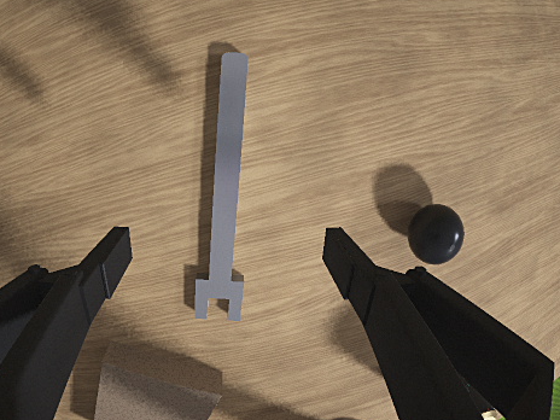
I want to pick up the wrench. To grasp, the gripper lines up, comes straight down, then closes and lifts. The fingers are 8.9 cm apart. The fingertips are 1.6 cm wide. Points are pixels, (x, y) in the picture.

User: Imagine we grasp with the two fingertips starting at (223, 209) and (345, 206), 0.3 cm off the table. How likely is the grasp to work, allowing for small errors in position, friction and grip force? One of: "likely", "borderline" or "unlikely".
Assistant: unlikely
